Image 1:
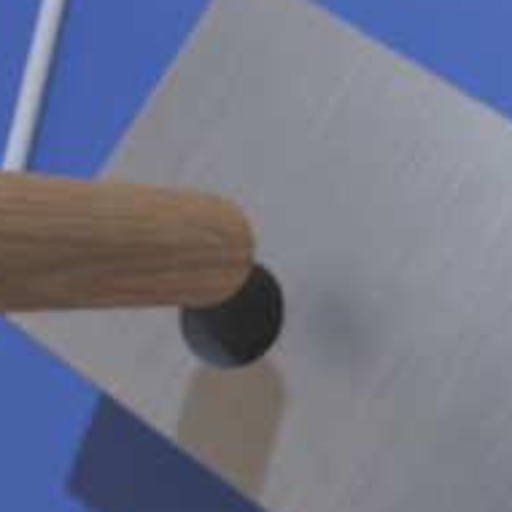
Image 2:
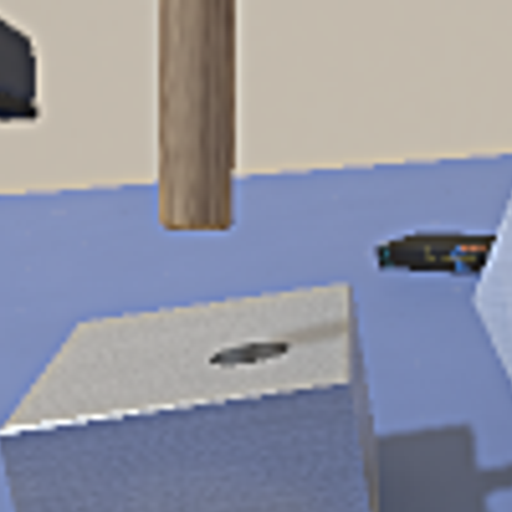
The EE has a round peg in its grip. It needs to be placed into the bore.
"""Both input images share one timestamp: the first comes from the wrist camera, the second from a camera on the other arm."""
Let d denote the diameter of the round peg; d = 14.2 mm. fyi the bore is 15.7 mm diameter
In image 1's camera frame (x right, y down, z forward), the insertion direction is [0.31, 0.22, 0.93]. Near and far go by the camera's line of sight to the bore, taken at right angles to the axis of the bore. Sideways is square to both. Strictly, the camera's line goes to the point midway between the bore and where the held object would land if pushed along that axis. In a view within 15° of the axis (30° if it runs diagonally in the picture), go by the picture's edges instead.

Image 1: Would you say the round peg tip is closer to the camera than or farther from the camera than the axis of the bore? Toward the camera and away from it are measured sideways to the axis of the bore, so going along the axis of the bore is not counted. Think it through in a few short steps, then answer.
Image 1: tip at [205, 248], bore at [231, 312]
Image 2: tip at [196, 228], bore at [250, 353]
Let g be the gap along the axis, d the offset away from image 1's camera, and s the offset downward in image 1
s ≈ -6.0 mm
In image 1 it looks 6.4 mm out along the axis: 0.4 g + 0.91 d + 0.03 s = 6.4
In image 2 it looks 25.2 mm out along the axis: 0.97 g - 0.23 d = 25.2
Solving: g = 25.1 mm, d = -3.8 mm
So: closer
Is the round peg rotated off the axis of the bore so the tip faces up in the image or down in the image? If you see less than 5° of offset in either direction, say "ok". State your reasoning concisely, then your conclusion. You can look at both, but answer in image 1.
Tip at [205, 248]
30 mm back along its center line: [95, 244]
If it were straight, that would be at [102, 192]
The difference has a component of 49.7 px down in the image
At about 9.16 px/mm, that's 49.7 / 9.16 = 5.4 mm
Its back end leans asin(5.4 / 30) = 10° that way, so its tip points up in the image
So: up
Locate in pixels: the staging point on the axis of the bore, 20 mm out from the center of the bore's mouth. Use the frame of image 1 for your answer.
[174, 285]
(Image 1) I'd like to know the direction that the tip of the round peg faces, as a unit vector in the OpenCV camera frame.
[0.33, 0.03, 0.94]
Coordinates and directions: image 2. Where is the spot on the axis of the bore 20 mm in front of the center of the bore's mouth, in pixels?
[232, 252]
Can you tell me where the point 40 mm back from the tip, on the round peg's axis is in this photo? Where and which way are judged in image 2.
[197, 14]
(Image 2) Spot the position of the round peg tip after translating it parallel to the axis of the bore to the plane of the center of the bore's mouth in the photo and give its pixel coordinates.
[218, 354]
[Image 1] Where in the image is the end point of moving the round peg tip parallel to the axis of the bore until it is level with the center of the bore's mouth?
[274, 285]
